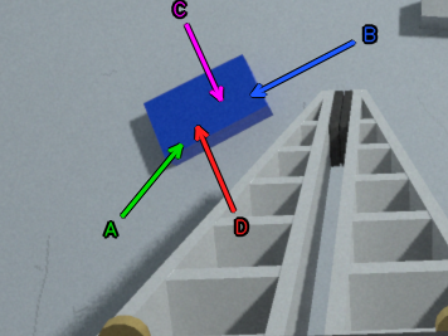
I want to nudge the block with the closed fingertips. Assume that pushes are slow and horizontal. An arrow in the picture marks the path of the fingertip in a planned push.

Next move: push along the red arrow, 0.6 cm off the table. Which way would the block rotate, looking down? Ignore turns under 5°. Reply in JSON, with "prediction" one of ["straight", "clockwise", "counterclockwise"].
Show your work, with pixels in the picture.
The push goes from (233, 210) to (197, 127).
In the picture, it goes mostly up.
The center of mass is at (209, 109).
The push's line passes left of the center of mass.
Pushing up, left of the center of mass, turns it clockwise.
Answer: {"prediction": "clockwise"}
